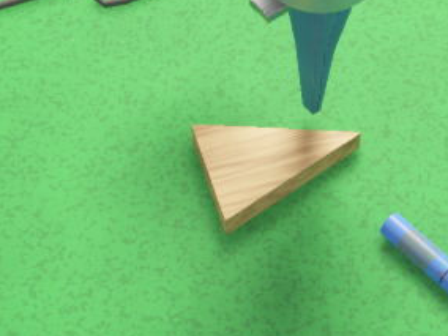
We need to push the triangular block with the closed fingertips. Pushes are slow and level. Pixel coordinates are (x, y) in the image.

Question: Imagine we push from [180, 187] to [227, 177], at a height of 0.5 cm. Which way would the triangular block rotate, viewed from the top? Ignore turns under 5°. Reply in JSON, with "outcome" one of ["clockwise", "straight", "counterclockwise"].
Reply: {"outcome": "straight"}
